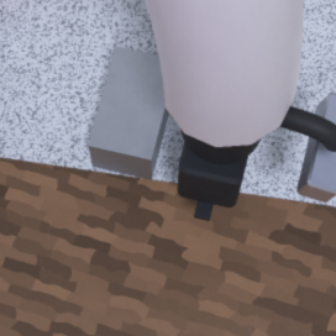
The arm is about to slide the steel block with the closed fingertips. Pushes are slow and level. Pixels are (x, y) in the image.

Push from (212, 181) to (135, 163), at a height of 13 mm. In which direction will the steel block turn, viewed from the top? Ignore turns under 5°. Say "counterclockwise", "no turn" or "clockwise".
clockwise

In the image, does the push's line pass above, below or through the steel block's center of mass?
Below it
